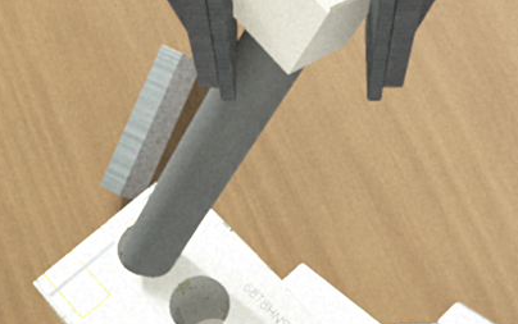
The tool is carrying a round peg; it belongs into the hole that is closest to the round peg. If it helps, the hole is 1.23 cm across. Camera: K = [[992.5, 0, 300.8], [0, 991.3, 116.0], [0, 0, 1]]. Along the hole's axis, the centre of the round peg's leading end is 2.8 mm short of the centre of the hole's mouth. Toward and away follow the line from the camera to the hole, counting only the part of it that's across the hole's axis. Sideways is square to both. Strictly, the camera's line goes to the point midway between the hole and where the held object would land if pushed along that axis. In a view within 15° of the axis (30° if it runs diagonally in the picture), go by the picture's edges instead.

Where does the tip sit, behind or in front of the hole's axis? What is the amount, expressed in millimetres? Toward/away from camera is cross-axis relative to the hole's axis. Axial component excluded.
in front, 2 mm
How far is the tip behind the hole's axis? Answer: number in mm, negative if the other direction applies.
-2
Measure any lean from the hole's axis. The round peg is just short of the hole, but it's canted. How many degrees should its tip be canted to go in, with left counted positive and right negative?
-28°
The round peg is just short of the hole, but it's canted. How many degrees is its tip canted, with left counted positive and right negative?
+28°
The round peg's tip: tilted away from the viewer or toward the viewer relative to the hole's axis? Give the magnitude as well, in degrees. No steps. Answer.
toward, 2°
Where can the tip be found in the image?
(148, 253)
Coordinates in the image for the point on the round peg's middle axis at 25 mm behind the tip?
(190, 184)
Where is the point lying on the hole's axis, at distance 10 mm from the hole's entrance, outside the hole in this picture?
(139, 230)
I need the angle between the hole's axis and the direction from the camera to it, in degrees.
22°
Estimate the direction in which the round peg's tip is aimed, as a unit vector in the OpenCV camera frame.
[-0.42, 0.60, 0.68]
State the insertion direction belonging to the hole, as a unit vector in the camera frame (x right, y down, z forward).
[0.00, 0.46, 0.89]
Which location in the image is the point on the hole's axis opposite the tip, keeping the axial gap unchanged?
(144, 242)
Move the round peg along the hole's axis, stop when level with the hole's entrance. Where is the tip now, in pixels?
(150, 257)
